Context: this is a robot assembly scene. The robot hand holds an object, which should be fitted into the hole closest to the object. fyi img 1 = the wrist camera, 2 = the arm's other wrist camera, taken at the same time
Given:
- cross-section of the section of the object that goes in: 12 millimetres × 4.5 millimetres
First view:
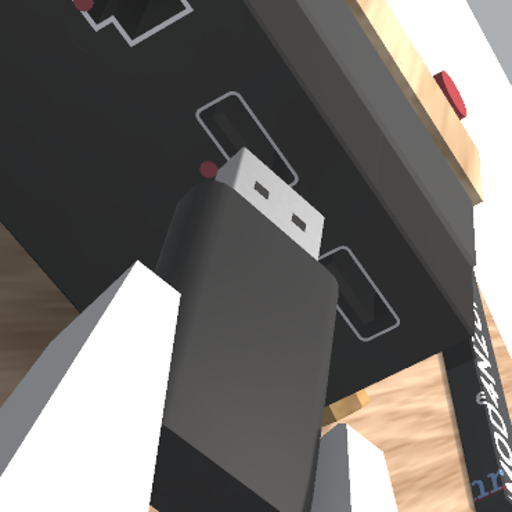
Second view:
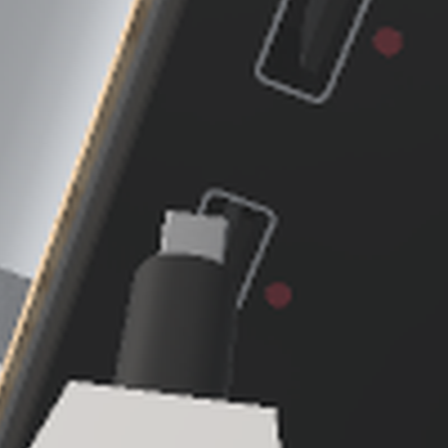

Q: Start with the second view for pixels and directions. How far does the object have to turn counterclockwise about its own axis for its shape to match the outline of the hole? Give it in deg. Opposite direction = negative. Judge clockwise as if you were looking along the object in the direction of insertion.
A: -14
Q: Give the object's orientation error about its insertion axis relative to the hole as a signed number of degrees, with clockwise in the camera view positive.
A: -14°
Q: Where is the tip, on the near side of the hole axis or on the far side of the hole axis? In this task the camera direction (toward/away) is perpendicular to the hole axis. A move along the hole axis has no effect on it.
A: Near side
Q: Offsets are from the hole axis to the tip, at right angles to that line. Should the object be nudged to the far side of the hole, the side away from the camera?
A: Yes
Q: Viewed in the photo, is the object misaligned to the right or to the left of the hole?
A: Left
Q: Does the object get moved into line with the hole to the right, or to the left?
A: right
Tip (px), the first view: (271, 194)
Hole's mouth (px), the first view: (247, 147)
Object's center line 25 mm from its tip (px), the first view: (243, 318)
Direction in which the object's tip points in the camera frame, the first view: [0.00, -0.57, 0.82]
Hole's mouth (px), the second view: (215, 270)
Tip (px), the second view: (190, 284)
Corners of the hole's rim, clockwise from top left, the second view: (211, 191), (273, 214), (218, 345), (158, 323)
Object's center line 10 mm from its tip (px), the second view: (180, 353)
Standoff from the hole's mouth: 8.9 mm
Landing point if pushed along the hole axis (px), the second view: (198, 230)
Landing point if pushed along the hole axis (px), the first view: (278, 157)
